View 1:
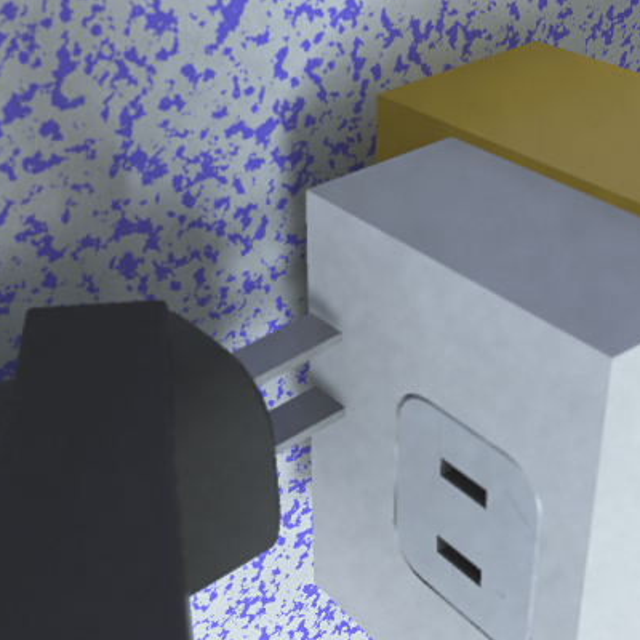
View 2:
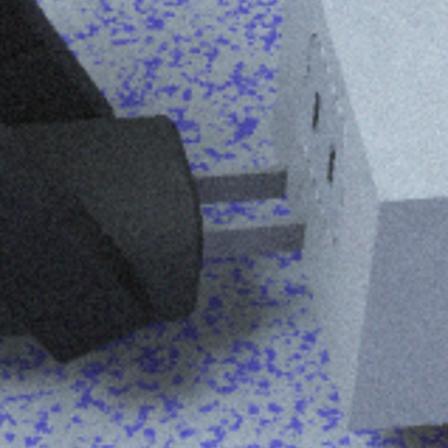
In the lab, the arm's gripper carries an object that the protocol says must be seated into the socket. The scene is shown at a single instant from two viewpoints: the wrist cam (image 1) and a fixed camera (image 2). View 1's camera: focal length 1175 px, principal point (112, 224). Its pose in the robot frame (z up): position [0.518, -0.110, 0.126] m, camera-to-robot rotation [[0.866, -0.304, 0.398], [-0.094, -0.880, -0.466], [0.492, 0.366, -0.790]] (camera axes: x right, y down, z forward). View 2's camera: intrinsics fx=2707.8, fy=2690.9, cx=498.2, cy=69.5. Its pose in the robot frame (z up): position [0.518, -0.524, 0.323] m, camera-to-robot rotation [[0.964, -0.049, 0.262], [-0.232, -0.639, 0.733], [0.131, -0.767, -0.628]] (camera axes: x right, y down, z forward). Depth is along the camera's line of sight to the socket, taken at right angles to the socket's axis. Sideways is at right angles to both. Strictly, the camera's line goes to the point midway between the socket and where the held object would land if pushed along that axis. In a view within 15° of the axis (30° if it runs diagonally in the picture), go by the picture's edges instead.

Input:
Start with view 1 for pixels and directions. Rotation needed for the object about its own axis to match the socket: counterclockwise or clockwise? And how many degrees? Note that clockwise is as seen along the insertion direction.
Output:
counterclockwise, 1°
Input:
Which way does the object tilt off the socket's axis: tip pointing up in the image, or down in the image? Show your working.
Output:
Tip at (330, 363)
20 mm back along its center line: (211, 427)
If it were straight, that would be at (208, 417)
The difference has a component of 10.0 px down in the image
At about 7.82 px/mm, that's 10.0 / 7.82 = 1.3 mm
Its back end leans asin(1.3 / 20) = 4° that way, so its tip points up in the image
=> up
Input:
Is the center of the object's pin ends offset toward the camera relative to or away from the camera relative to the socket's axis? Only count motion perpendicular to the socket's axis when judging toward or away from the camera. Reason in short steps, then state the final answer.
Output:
View 1: tip at (330, 363), socket at (460, 522)
View 2: tip at (294, 207), socket at (323, 138)
Let g be the gap along the axis, d the offset away from view 1's camera, and s the offset downward in view 1
s ≈ -25.2 mm
In view 1 it looks 4.0 mm out along the axis: 0.84 g + 0.54 d + 0.05 s = 4.0
In view 2 it looks 11.2 mm across the axis (down is positive): 1.0 d - 0.09 s = 11.2
Solving: g = 0.5 mm, d = 8.9 mm
=> away
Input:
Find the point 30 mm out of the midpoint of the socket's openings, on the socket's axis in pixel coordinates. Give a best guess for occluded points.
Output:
(264, 628)
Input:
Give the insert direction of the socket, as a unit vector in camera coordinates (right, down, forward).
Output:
[0.87, -0.30, 0.40]
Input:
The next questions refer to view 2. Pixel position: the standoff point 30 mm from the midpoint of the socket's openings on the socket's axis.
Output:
(131, 149)
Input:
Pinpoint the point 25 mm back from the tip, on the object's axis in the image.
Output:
(144, 219)
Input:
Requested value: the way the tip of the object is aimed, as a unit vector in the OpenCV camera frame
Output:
[0.94, -0.06, 0.32]
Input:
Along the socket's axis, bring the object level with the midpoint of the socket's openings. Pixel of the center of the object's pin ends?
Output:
(298, 207)
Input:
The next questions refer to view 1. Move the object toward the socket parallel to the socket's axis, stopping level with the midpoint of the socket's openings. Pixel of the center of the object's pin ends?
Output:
(334, 361)
